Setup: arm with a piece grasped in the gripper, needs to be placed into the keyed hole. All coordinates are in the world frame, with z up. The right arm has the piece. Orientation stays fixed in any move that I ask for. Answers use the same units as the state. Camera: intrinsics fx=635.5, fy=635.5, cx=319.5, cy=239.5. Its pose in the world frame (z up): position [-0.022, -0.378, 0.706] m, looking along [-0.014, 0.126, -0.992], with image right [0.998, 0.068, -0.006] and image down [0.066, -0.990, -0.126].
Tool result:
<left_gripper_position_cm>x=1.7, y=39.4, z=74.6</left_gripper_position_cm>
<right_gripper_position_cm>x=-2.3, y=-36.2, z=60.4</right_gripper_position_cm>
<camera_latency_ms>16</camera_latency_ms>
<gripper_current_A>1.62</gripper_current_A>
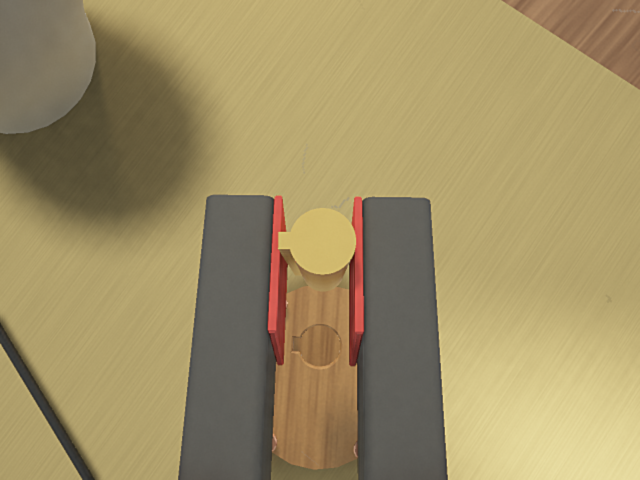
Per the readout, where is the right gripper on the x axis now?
-2.3
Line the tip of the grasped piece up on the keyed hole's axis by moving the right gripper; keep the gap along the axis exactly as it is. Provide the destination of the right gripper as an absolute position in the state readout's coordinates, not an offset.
x=-2.3, y=-37.9, z=60.4
